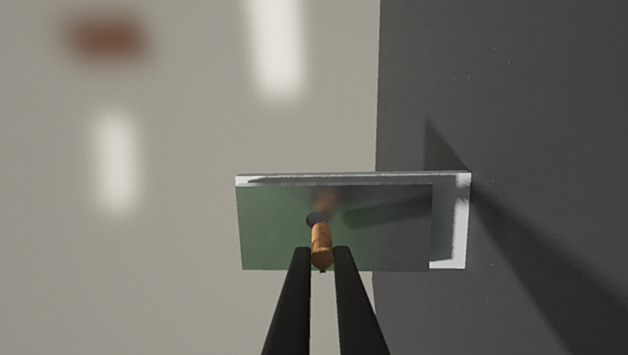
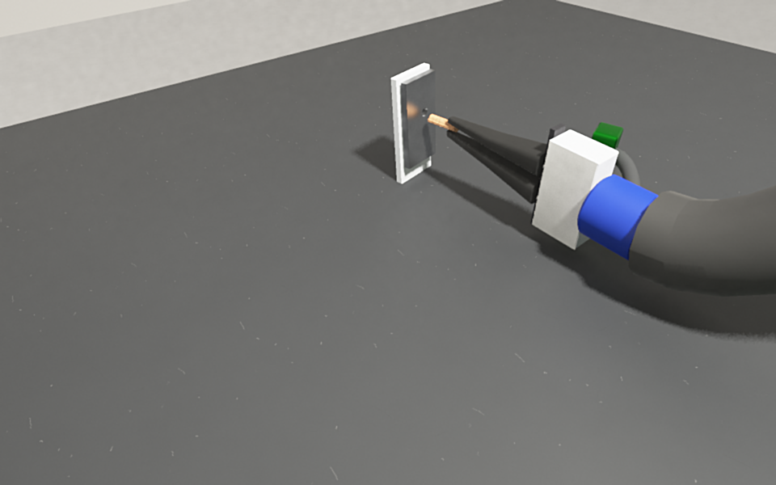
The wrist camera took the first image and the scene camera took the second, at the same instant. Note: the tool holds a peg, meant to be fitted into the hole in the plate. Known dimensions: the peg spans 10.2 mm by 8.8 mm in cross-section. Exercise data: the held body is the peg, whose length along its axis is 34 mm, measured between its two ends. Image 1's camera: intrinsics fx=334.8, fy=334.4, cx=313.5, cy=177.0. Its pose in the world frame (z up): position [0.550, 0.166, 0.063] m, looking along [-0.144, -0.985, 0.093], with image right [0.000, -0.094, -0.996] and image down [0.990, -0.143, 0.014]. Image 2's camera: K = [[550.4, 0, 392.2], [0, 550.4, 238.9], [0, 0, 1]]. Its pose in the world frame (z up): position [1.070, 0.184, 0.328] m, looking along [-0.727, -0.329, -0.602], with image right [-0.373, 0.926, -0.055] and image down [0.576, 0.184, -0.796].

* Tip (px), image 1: (321, 230)
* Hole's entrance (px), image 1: (314, 220)
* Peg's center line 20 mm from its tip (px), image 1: (321, 245)
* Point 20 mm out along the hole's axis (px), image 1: (310, 235)
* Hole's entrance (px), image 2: (424, 111)
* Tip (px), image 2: (431, 118)
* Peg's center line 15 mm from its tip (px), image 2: (442, 122)
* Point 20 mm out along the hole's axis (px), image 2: (439, 116)
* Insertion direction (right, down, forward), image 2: [-0.74, -0.37, 0.56]
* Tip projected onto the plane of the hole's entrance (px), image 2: (423, 116)
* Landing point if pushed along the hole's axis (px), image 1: (322, 223)
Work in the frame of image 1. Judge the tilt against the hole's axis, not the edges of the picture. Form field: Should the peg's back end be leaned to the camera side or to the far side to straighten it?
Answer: The back end should be leaned 4° to the far side.
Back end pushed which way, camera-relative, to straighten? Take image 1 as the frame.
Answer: Away from the camera.
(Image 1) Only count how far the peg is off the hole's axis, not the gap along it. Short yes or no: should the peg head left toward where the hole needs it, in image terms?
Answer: Yes
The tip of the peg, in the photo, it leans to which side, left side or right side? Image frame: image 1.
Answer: left
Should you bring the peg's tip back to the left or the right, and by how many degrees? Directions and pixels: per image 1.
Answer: The right, 3°
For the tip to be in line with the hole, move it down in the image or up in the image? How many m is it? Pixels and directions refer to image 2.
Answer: Up, 0.004 m
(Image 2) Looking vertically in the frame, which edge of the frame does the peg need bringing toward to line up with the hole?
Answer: The top edge
